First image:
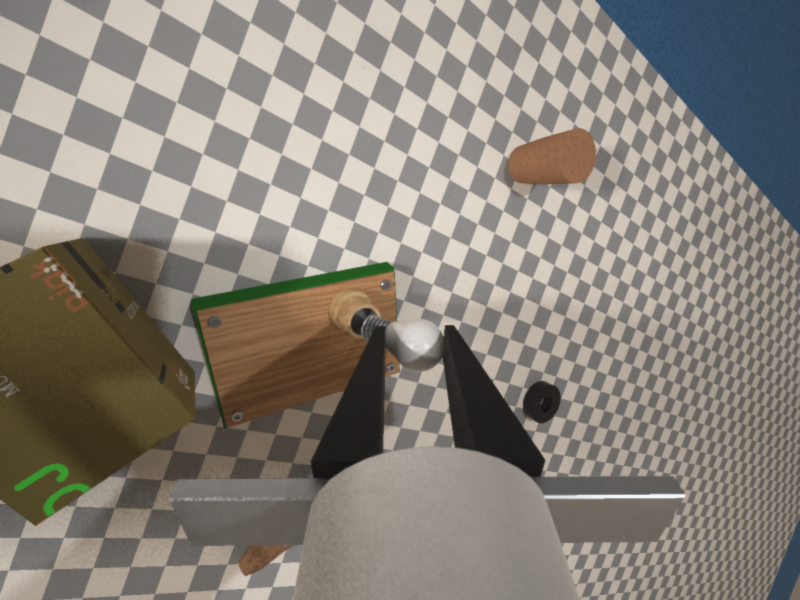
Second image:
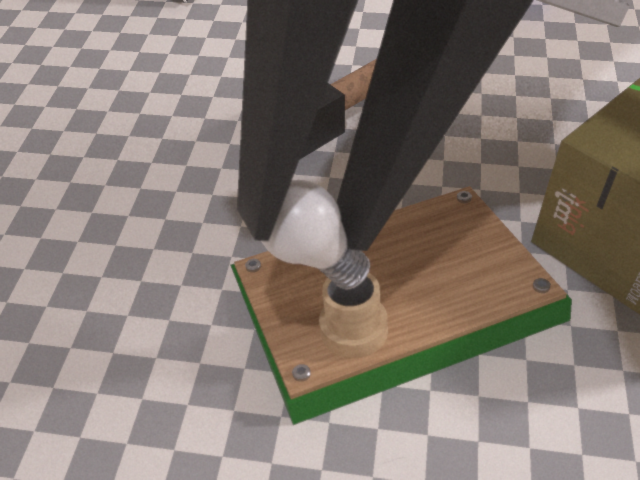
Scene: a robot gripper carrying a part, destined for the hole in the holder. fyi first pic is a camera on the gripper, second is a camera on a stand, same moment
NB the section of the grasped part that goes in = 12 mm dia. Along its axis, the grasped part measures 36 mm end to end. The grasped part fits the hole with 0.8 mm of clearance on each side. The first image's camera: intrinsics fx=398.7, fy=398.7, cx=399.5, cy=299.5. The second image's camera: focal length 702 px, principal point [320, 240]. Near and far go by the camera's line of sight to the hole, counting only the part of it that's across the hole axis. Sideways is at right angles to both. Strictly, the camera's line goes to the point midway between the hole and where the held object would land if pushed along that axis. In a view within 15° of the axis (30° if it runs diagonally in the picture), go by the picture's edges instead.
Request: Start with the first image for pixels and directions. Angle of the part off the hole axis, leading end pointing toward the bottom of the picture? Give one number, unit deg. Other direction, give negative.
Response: 19

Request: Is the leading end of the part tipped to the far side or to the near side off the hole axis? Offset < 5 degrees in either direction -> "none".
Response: near side
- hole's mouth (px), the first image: [364, 321]
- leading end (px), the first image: [368, 326]
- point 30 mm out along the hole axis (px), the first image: [393, 348]
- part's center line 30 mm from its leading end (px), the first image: [428, 348]
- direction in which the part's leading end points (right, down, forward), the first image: [-0.85, -0.27, 0.45]
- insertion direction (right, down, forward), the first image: [-0.46, -0.31, 0.83]
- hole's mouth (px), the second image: [350, 289]
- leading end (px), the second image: [353, 272]
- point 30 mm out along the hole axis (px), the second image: [344, 210]
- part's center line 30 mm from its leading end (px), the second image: [288, 212]
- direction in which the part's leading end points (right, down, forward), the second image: [0.59, 0.54, 0.60]
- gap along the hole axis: 7.1 mm
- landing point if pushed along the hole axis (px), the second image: [354, 289]
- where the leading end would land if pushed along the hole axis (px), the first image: [362, 321]

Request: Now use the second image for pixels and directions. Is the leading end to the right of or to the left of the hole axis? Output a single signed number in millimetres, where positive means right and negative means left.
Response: 1.1
